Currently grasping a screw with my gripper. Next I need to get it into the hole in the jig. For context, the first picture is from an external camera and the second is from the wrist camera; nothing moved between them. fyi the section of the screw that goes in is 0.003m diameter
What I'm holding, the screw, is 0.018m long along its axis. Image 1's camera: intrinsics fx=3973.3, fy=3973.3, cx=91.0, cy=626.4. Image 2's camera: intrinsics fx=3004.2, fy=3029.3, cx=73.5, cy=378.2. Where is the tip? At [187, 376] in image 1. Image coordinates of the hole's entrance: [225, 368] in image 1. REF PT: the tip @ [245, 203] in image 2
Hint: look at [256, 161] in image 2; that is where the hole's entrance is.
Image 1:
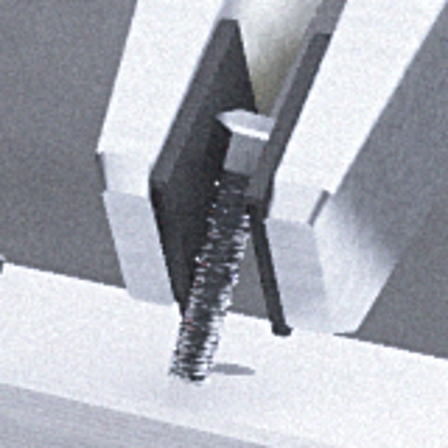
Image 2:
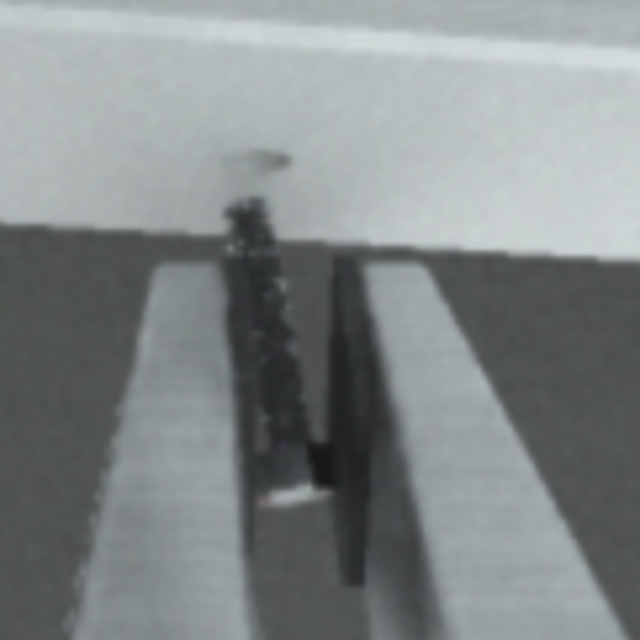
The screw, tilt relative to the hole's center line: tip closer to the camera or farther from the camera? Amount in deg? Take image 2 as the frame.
closer, 5°

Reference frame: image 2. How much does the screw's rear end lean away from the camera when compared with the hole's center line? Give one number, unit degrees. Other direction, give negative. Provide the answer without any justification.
5

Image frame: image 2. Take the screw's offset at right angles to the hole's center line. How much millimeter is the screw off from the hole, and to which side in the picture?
0.7 mm to the left

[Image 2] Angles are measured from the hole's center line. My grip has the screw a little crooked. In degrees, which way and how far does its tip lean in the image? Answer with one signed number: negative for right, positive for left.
10°

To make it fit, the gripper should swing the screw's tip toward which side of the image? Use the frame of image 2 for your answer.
Right

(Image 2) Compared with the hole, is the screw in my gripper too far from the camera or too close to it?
It's too far from the camera.

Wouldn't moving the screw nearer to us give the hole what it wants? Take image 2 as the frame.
Yes
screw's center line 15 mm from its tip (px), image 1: [244, 166]
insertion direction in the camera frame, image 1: [-0.11, 0.96, 0.25]
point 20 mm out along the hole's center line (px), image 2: [261, 499]
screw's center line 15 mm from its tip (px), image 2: [291, 446]
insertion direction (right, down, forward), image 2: [0.00, -0.97, 0.24]
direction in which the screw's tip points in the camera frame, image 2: [-0.17, -0.97, 0.15]
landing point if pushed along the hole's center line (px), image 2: [245, 197]
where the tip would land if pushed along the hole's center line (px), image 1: [187, 382]
